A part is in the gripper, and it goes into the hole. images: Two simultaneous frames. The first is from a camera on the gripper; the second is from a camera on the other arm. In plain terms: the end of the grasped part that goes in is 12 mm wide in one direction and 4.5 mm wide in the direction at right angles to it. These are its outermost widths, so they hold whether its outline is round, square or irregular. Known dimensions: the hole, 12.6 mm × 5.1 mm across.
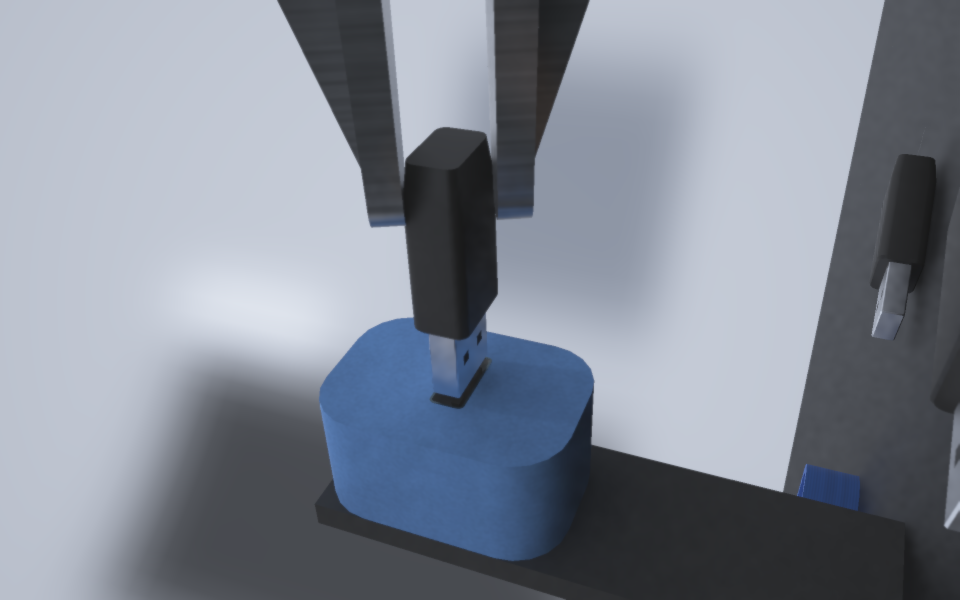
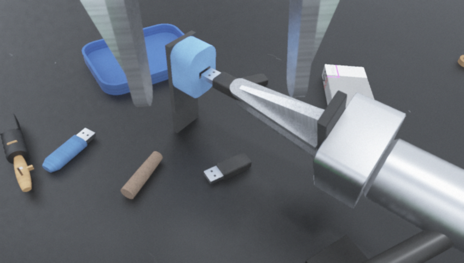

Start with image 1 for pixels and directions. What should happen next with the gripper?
It's lined up and straight, so push it straight in.

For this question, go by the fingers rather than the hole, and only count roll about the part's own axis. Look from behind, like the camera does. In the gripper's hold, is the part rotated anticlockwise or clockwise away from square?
It's rotated clockwise by 25 degrees.

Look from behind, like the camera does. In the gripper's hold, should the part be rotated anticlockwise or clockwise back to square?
It should be rotated anticlockwise by 25 degrees.

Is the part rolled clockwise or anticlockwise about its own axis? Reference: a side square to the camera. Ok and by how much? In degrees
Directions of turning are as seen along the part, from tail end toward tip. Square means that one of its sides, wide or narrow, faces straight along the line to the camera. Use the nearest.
25° clockwise
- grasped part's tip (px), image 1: (461, 372)
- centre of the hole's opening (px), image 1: (461, 379)
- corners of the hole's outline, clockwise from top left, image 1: (462, 353), (490, 359), (460, 408), (430, 400)
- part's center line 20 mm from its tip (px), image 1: (454, 267)
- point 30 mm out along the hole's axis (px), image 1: (451, 216)
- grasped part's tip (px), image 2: (206, 73)
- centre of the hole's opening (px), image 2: (204, 72)
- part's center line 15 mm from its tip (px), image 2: (220, 80)
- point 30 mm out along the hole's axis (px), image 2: (234, 88)
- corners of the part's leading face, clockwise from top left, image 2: (200, 74), (211, 67), (211, 72), (201, 79)
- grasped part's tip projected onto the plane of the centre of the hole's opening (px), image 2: (204, 72)
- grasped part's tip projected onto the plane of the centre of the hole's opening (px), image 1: (461, 380)
